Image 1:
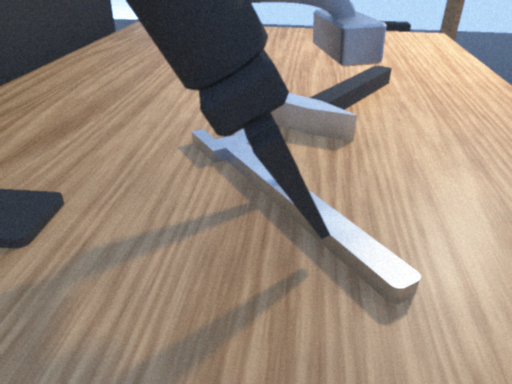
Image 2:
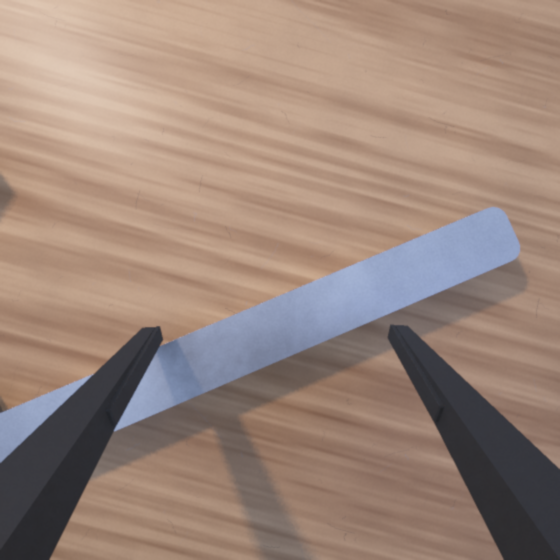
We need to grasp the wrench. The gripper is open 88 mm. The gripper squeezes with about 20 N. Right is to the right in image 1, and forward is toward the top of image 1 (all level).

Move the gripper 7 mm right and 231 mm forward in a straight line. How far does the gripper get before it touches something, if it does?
About 134 mm
